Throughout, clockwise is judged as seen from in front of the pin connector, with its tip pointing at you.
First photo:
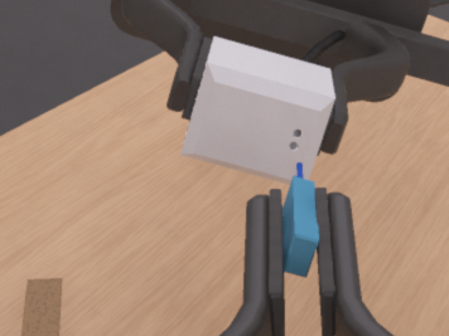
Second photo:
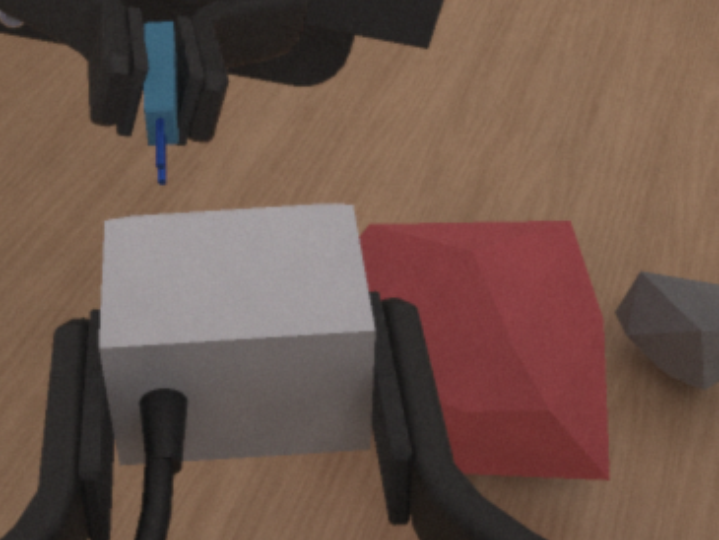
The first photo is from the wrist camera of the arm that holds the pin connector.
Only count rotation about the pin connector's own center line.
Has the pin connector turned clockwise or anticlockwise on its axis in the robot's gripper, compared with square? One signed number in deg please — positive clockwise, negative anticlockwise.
-18.6
